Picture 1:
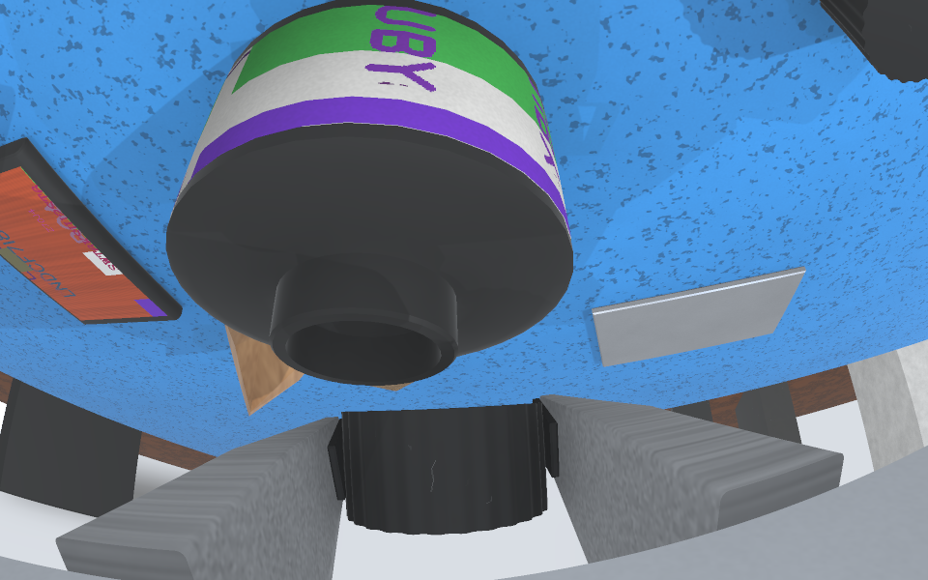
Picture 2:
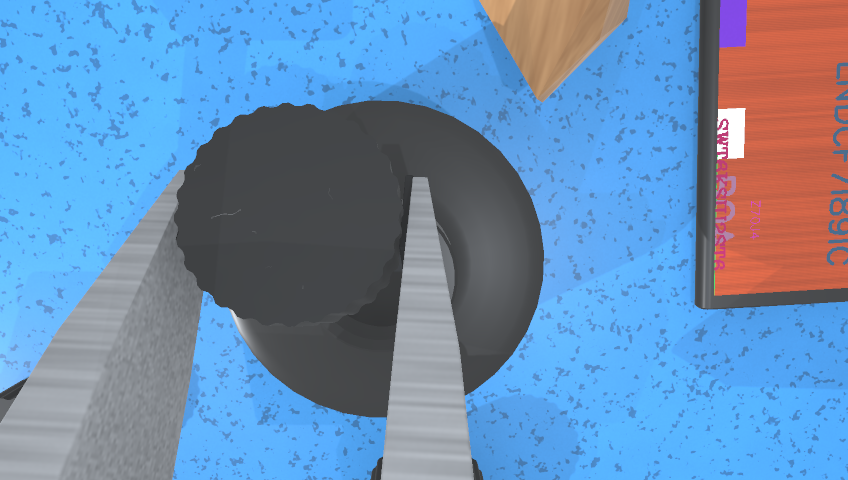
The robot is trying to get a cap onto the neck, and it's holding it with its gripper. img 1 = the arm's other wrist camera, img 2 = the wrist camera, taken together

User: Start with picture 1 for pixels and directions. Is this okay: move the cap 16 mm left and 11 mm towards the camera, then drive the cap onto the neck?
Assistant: Not yet. Tilt the cap's back end 2.8 degrees left and 16.6 degrees towards the camera, pivoting on its leading end. Then make that move, and slide it straight on.
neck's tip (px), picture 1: [363, 355]
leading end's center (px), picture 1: [441, 408]
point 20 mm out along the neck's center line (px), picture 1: [359, 455]
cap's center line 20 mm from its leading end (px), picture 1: [446, 501]
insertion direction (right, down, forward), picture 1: [-0.04, -0.86, 0.51]
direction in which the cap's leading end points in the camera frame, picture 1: [-0.05, -0.97, 0.24]
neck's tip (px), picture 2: [379, 278]
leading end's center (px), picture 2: [311, 230]
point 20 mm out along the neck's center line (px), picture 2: [374, 299]
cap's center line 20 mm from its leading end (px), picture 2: [291, 213]
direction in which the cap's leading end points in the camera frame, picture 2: [-0.01, 0.14, 0.99]
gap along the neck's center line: 7 mm
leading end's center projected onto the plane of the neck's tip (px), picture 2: [316, 226]
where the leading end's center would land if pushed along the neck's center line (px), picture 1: [441, 376]
